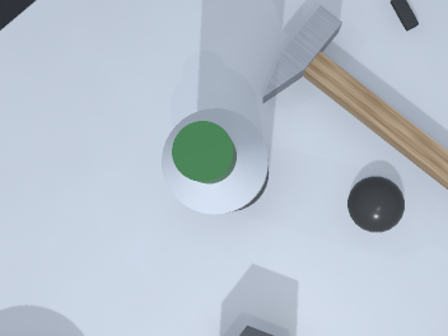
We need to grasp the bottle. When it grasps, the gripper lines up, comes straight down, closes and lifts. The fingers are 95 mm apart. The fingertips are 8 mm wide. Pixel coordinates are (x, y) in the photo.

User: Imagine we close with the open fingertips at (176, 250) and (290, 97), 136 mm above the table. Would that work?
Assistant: No
